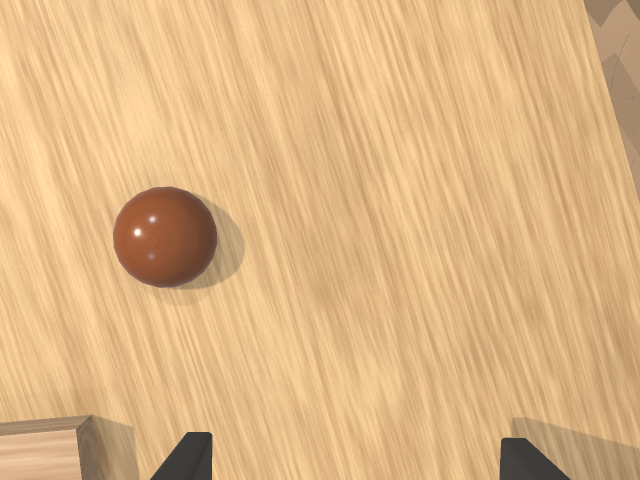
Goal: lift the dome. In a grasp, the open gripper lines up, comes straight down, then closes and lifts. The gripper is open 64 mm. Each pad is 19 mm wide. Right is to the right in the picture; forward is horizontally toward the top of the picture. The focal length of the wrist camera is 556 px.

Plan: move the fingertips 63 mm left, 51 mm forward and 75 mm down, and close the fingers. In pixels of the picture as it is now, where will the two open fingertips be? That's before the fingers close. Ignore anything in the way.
(70, 230) and (253, 234)

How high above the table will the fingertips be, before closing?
5 mm

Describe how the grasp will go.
It's held firmly, and lifts cleanly.

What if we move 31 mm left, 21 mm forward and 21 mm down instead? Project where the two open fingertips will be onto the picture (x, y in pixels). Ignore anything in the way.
(103, 354) and (353, 359)

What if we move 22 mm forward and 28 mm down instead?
(230, 345) and (467, 349)

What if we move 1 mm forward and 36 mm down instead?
(235, 409) and (458, 413)
